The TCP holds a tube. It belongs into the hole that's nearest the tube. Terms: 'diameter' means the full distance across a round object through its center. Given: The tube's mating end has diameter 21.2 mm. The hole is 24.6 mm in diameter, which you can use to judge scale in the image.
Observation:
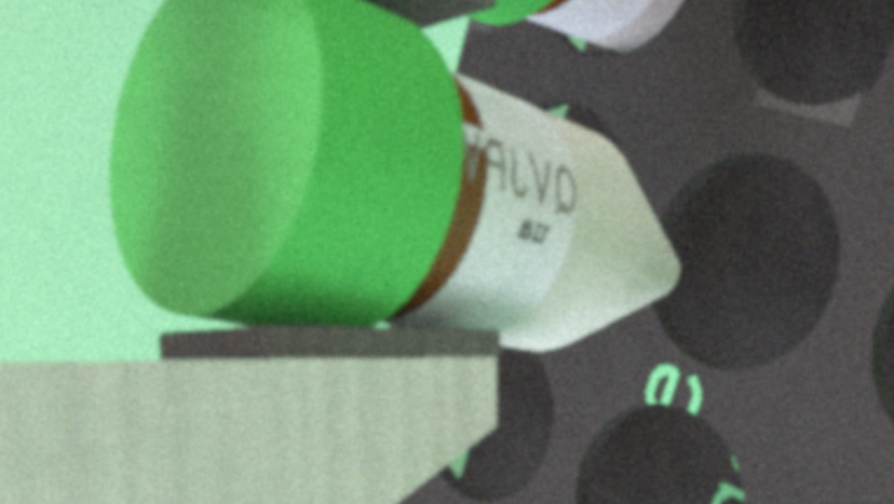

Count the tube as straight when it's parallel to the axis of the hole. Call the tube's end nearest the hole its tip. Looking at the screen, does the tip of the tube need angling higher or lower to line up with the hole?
Higher
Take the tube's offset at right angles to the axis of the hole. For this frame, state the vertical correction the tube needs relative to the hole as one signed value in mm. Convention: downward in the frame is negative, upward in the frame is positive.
+2.4 mm
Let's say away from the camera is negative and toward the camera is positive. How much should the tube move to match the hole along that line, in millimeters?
+0.8 mm
